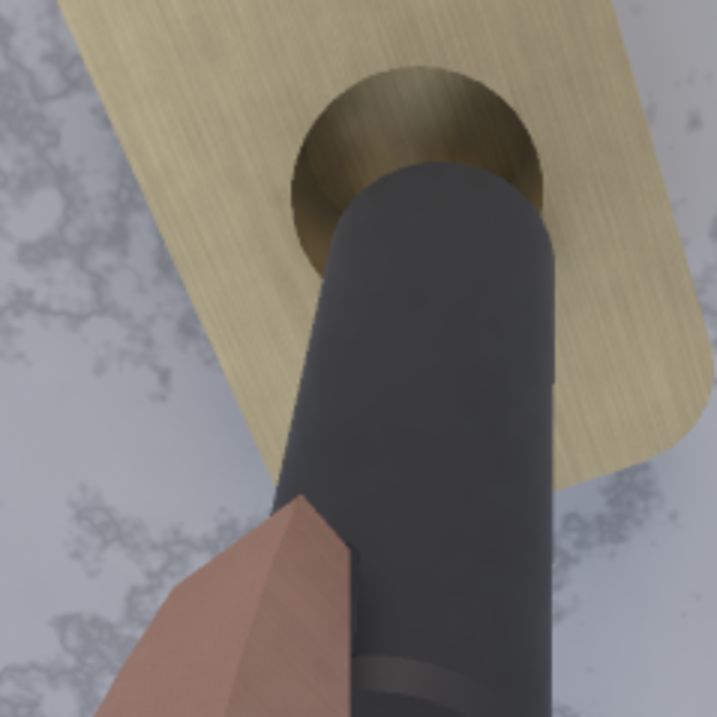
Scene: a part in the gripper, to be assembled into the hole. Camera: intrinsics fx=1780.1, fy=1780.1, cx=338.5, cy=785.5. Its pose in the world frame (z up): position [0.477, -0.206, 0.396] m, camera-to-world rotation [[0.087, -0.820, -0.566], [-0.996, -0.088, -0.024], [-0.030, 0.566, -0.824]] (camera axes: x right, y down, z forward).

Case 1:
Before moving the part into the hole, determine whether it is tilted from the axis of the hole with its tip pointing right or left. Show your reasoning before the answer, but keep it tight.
Tip at [441, 265]
50 mm back along its center line: [416, 483]
If it were straight, that would be at [450, 426]
The difference has a component of 35.6 px left
At about 9.83 px/mm, that's 35.6 / 9.83 = 3.6 mm
Its rear end leans asin(3.6 / 50) = 4° that way, so its tip points right
Final answer: Right
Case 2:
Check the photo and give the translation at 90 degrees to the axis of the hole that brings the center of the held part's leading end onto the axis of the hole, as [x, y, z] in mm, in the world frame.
[7.3, 3.9, 0.0]
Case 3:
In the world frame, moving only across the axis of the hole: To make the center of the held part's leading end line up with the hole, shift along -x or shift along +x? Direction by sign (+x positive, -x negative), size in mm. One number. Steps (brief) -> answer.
Move right ≈ -2.7 mm, along [0.15, -0.99, 0.00]
Move to the far side ≈ -7.8 mm, along [-0.99, -0.15, 0.00]
x: -2.7 × 0.15 + -7.8 × -0.99 = 7.3 mm
Final answer: 7.3
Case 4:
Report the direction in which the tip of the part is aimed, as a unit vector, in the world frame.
[0.13, -0.05, -0.99]
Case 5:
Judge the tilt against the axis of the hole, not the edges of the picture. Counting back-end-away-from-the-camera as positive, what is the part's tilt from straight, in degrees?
7 degrees
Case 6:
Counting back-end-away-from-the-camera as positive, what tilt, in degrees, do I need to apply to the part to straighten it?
-7 degrees
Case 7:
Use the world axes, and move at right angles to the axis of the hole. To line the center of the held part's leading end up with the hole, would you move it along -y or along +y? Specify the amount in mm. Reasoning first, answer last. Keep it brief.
Move right ≈ -2.7 mm, along [0.15, -0.99, 0.00]
Move to the far side ≈ -7.8 mm, along [-0.99, -0.15, 0.00]
y: -2.7 × -0.99 + -7.8 × -0.15 = 3.8 mm
Final answer: 3.8 mm +y
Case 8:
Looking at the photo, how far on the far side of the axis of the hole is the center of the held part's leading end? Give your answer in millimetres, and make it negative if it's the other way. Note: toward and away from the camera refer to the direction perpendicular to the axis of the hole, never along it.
7.8
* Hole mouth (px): [416, 199]
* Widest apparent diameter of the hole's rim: 256 px
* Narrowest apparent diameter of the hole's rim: 250 px
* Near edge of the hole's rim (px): [411, 66]
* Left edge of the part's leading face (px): [345, 267]
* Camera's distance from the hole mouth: 23.0 cm
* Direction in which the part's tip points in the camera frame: [0.09, -0.67, 0.74]
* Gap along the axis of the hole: 1.9 mm
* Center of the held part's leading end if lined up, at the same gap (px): [416, 203]
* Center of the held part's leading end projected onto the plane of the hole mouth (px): [441, 260]
